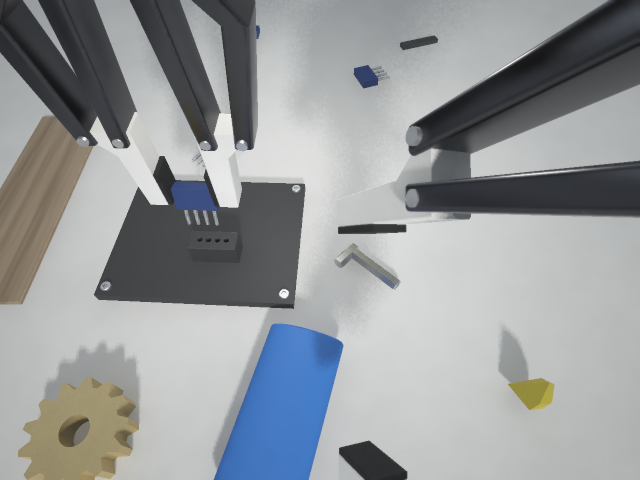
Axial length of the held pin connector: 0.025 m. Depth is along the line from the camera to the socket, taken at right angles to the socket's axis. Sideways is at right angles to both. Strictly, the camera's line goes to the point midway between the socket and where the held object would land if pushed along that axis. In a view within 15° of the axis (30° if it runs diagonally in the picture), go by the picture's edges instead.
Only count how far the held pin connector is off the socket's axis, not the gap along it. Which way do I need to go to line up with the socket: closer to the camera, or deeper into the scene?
Closer to the camera.

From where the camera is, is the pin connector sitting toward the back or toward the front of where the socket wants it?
back

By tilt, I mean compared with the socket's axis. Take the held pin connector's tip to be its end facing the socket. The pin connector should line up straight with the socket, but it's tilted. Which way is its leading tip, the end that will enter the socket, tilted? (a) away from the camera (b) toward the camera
b

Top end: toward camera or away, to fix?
toward

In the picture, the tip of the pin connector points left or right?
left

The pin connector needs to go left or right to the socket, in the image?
Right
